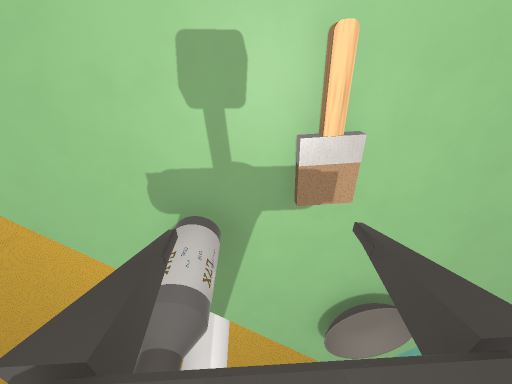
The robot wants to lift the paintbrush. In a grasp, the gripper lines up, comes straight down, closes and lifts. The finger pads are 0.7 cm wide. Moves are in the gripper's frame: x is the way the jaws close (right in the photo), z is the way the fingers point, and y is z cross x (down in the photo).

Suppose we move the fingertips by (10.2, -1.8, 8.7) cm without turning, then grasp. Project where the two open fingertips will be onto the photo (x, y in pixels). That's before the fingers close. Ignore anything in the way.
(312, 150) and (421, 148)

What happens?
A finger hits the paintbrush on the way in.
